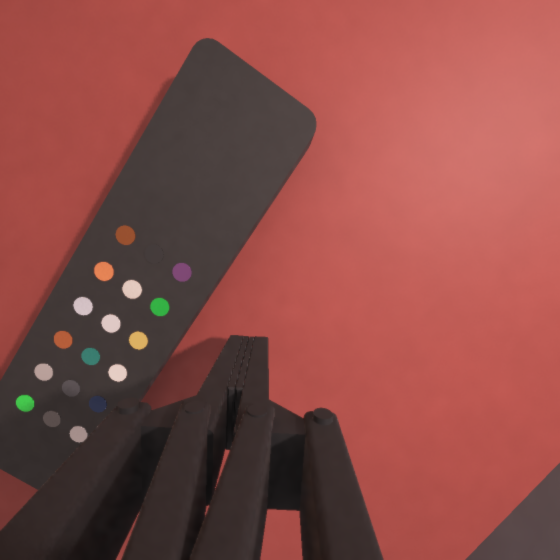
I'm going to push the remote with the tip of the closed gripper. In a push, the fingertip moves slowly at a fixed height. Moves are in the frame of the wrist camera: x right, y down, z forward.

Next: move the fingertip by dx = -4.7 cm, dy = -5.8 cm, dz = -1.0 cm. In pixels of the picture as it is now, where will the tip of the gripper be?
(121, 210)

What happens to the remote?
It slides, and turns counterclockwise by about 30° (seen from above).
